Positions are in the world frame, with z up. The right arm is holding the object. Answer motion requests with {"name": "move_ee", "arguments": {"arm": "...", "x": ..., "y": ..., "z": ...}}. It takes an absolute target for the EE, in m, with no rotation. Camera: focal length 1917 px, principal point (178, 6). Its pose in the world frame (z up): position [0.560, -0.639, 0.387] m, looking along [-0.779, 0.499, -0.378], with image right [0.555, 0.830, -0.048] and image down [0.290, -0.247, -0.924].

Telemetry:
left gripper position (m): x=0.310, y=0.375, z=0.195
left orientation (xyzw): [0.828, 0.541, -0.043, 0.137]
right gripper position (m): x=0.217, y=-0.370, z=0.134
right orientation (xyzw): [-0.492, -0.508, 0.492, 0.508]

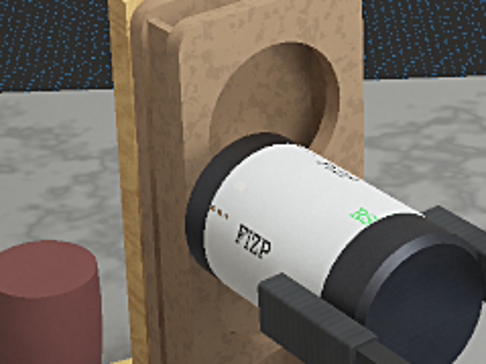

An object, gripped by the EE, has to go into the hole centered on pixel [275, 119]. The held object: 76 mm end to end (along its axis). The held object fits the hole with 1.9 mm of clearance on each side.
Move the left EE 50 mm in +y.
{"name": "move_ee", "arguments": {"arm": "left", "x": 0.310, "y": 0.425, "z": 0.195}}
